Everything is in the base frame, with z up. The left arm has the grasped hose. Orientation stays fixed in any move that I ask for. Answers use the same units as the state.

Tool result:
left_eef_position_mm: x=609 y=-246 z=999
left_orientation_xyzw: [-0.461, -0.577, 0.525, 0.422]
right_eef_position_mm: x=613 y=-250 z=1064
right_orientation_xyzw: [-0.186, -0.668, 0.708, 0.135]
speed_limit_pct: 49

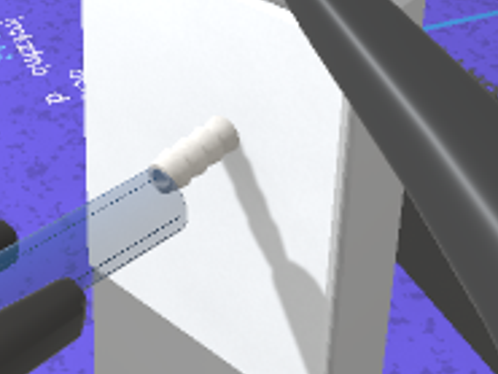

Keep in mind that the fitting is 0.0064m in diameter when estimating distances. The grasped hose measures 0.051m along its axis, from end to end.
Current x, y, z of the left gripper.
x=609 y=-246 z=999

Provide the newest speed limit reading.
49%
